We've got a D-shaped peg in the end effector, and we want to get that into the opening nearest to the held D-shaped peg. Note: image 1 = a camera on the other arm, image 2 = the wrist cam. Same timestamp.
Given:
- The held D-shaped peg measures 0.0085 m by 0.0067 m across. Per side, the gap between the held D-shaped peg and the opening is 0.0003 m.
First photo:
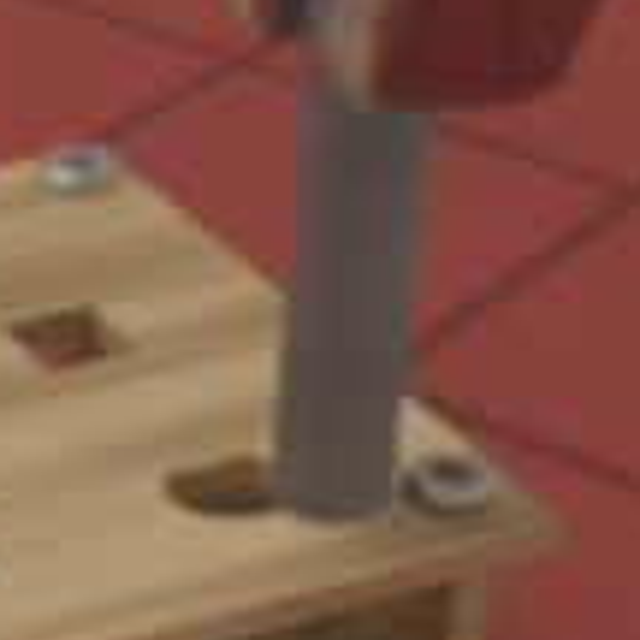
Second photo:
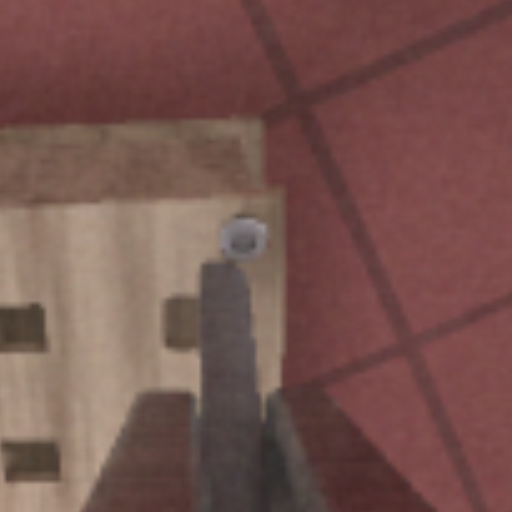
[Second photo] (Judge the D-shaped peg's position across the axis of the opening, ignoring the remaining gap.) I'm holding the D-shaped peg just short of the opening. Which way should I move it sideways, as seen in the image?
Left.
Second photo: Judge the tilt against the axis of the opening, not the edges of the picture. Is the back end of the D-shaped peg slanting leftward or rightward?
It slants leftward.
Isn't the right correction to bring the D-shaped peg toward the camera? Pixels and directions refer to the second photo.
No
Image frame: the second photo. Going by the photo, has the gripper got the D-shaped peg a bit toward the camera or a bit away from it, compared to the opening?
A bit toward the camera, 5 mm.
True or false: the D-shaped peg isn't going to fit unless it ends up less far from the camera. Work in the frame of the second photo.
False
